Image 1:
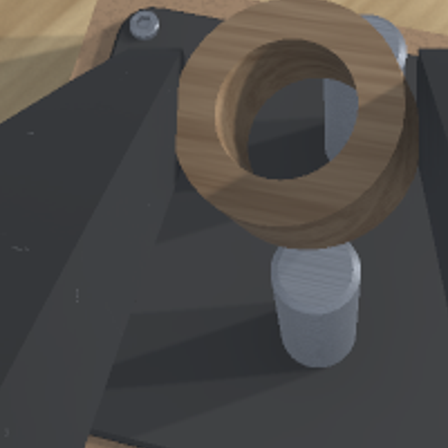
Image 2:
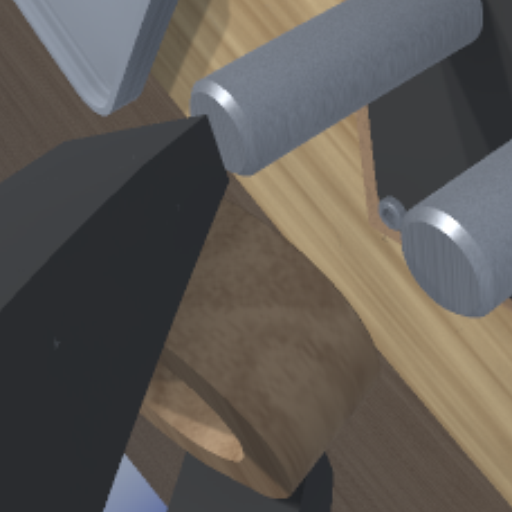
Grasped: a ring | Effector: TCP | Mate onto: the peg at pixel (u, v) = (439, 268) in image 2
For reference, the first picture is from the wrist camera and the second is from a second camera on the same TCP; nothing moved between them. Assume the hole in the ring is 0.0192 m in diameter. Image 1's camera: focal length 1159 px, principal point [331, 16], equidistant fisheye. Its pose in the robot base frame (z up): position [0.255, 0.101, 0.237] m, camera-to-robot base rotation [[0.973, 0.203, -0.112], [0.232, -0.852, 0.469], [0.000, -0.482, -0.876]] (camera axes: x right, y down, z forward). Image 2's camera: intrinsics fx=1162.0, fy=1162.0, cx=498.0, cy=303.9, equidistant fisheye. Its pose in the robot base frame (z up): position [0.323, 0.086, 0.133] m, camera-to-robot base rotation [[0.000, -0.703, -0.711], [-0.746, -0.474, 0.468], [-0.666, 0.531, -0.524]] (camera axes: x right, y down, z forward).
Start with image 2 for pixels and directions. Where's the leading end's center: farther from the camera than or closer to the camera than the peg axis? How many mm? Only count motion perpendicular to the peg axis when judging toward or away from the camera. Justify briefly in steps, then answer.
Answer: Image 2: leading end at [261, 290], peg at [439, 268]
Image 1: leading end at [312, 141], peg at [315, 269]
Let g be the gap along the axis, d the offset away from image 2's camera, and s the offset downward in image 2
s ≈ -8.9 mm
In image 2 it looks 16.4 mm out along the axis: 0.86 g + 0.51 d + 0.02 s = 16.4
In image 1 it looks 18.0 mm out along the axis: 0.28 g + 0.79 d - 0.54 s = 18.0
Solving: g = 11.9 mm, d = 12.5 mm
=> 12.5 mm farther
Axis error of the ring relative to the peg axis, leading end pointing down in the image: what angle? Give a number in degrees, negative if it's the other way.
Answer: -13
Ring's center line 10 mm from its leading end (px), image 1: [295, 120]
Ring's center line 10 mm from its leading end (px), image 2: [202, 360]
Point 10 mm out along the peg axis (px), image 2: [368, 321]
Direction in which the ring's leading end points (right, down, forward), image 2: [0.54, -0.72, 0.45]
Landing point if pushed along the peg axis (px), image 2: [344, 232]
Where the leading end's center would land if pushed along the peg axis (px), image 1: [314, 172]
